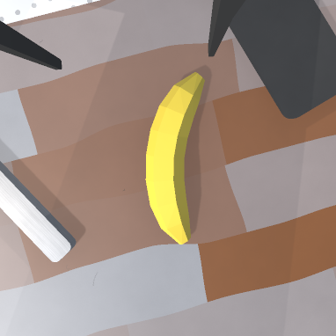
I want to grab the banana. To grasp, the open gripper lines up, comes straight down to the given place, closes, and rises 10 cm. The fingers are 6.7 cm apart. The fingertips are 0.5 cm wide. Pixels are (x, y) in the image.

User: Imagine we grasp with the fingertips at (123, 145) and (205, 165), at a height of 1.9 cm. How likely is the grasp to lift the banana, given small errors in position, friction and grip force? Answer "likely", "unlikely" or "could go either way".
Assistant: could go either way
